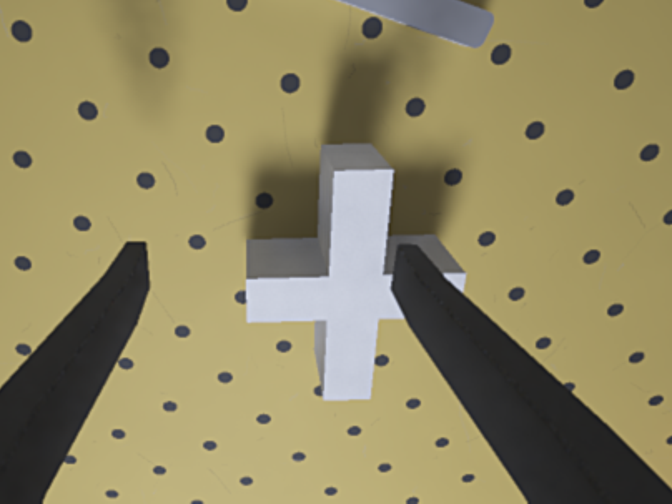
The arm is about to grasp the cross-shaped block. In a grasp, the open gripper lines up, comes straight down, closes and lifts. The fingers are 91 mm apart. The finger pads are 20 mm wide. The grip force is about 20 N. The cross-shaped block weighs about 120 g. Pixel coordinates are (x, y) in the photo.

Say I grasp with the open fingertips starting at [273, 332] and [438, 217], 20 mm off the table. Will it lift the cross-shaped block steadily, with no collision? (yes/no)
yes
